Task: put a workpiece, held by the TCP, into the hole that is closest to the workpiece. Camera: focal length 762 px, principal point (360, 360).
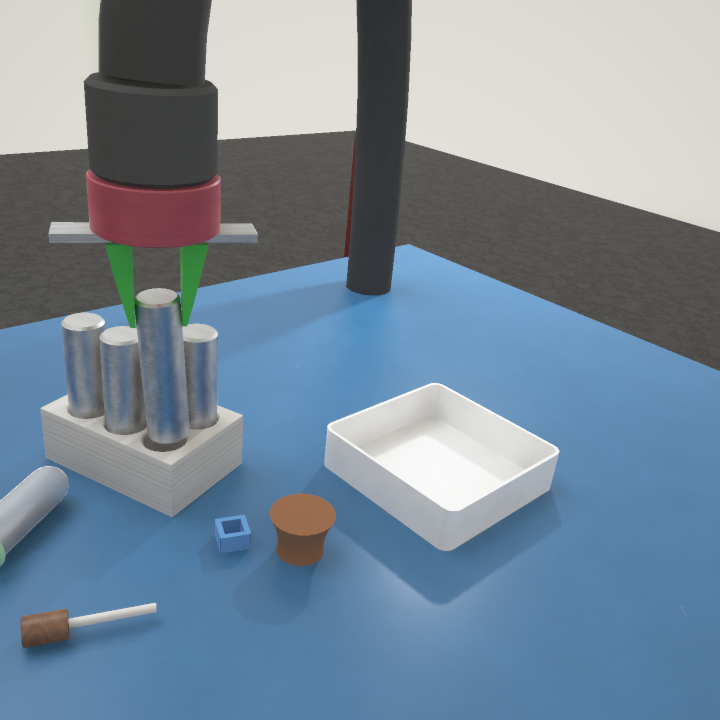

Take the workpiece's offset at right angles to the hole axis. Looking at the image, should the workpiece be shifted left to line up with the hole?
Yes

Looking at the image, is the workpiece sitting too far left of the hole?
No

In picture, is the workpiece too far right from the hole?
Yes

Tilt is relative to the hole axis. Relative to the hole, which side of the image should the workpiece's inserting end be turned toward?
Left

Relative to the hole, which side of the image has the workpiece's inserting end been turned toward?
Right

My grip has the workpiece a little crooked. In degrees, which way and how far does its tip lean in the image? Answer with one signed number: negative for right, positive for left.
-3°
